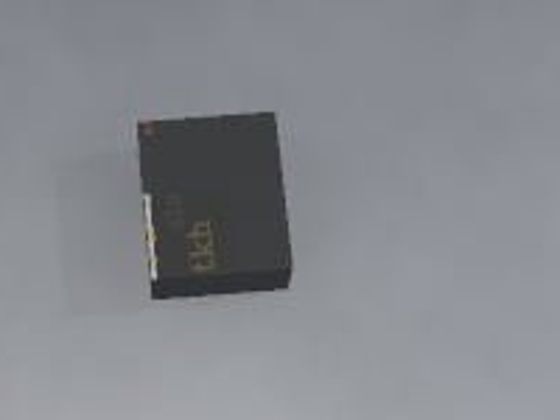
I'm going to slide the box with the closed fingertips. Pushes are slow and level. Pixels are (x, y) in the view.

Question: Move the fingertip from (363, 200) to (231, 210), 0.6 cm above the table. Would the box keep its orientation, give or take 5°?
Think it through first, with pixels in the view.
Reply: In the view, it goes mostly left.
The center of mass is at (213, 206). Projected to the push's height, it's at (212, 212).
The push's line passes through the center of mass.
Pushing left, through the center of mass, slides it with almost no turn.
Answer: Yes.
